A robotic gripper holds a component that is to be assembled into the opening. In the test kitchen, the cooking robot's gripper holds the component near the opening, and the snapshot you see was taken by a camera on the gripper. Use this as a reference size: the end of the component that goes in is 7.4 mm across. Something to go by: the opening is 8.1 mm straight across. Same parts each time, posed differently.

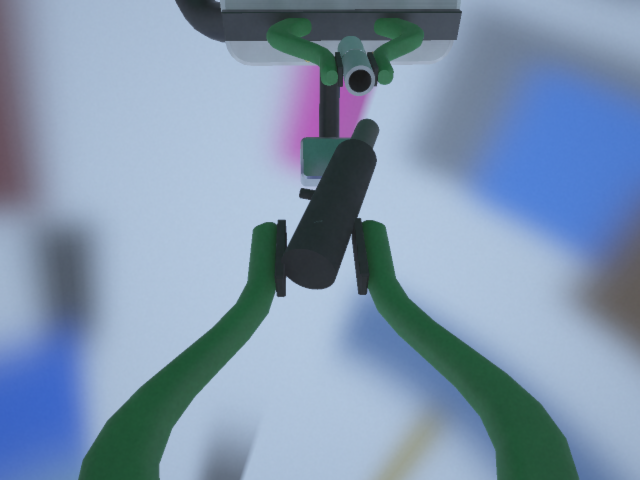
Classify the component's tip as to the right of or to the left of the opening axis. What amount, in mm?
Left, 1.9 mm

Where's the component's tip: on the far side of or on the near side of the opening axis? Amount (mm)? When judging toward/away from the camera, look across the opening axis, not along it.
Far side, 5.4 mm

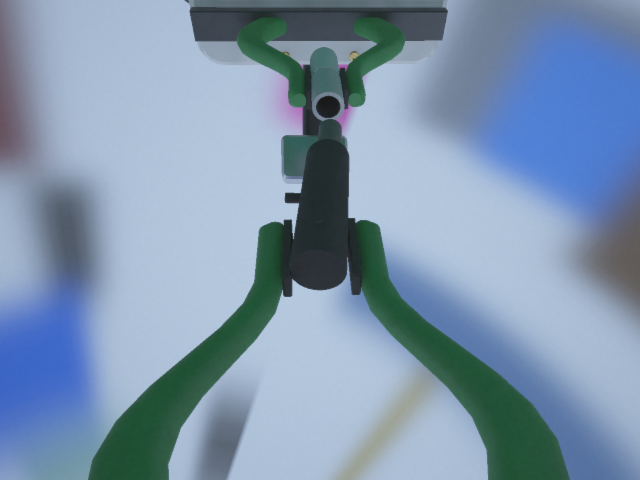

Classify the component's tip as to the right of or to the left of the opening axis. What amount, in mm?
0.0 mm

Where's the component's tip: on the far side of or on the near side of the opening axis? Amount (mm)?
Far side, 2.2 mm

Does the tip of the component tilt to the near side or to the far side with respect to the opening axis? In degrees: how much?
Far side, 3°

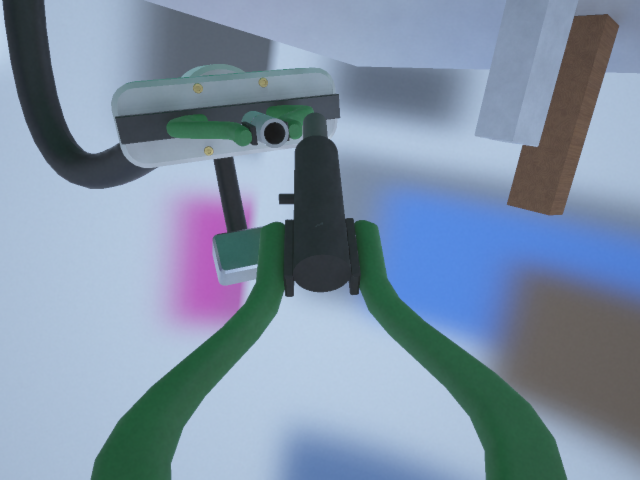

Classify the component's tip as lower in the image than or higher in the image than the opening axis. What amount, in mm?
Higher, 8.1 mm

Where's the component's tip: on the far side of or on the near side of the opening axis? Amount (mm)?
Far side, 3.4 mm

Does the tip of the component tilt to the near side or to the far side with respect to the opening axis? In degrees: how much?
Far side, 7°

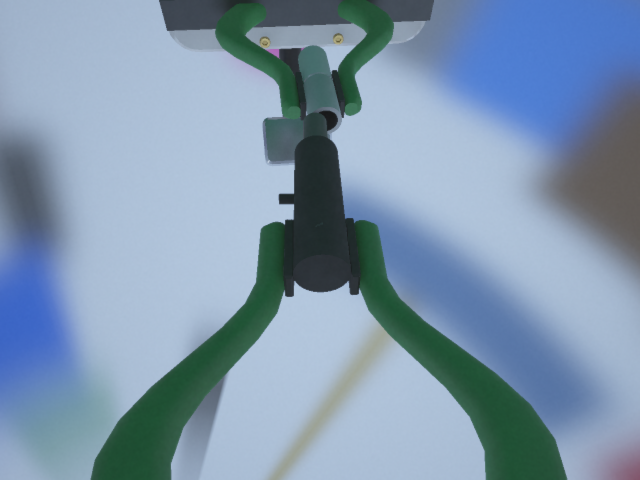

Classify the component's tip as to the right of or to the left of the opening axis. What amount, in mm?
Left, 3.4 mm

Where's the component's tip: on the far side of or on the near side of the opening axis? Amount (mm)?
Near side, 1.6 mm

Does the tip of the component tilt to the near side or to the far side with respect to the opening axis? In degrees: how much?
Far side, 8°
